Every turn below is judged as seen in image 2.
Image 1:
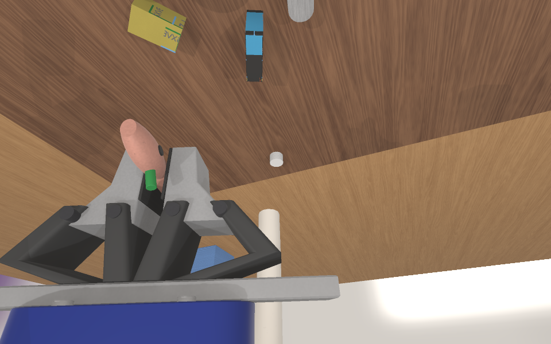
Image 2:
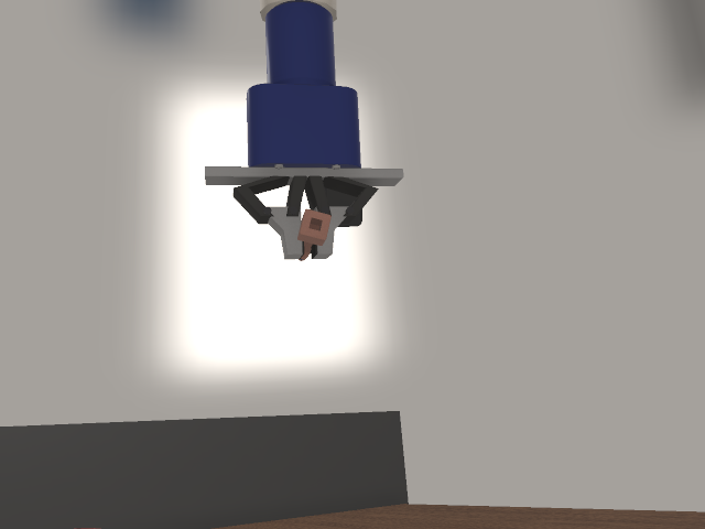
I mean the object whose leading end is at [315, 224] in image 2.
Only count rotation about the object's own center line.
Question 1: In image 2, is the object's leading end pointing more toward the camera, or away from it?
toward
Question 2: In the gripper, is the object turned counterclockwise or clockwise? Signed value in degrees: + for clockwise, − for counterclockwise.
16
